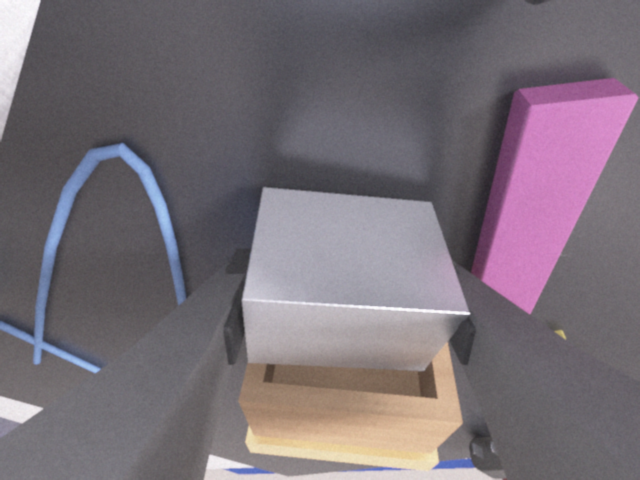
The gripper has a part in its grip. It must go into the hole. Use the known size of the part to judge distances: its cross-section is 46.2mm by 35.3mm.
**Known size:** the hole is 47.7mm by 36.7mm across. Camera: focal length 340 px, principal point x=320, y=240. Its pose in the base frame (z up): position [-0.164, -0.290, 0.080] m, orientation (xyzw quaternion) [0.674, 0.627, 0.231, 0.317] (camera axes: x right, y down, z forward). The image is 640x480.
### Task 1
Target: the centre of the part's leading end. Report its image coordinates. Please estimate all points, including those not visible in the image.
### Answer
x=335, y=308
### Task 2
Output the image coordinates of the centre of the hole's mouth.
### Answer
x=350, y=329
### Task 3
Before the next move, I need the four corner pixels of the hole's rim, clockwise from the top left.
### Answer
x=284, y=276, x=421, y=288, x=437, y=399, x=262, y=382
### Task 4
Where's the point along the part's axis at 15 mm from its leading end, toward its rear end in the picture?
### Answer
x=343, y=278
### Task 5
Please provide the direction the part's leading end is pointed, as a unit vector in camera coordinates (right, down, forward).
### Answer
[-0.11, 0.68, 0.72]
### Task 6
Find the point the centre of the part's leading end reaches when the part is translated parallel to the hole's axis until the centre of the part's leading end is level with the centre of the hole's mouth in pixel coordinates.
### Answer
x=334, y=322
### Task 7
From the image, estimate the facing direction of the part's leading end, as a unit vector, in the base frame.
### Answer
[0.98, -0.22, 0.00]
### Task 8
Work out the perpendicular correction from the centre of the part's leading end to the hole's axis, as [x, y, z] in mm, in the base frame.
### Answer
[0.7, 5.3, 1.9]
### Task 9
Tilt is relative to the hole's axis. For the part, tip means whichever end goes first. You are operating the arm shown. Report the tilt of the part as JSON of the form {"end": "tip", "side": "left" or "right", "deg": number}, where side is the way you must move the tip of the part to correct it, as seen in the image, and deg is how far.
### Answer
{"end": "tip", "side": "right", "deg": 5}
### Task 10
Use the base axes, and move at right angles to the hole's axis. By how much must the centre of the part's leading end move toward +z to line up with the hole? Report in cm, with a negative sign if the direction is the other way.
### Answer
0.2
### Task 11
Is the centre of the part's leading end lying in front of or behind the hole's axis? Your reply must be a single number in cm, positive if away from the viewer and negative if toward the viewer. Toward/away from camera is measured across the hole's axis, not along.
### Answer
0.2
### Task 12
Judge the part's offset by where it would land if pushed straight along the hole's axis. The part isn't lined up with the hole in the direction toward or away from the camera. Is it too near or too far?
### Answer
Too far
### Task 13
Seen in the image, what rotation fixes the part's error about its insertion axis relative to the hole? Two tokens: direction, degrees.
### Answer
clockwise 5
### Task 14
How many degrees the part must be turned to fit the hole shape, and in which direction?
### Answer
5° clockwise
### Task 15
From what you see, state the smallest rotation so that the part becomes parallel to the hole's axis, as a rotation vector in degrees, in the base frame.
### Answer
[0, 0, 5]
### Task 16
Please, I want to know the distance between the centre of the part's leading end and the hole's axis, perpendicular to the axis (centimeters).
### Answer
0.6 cm
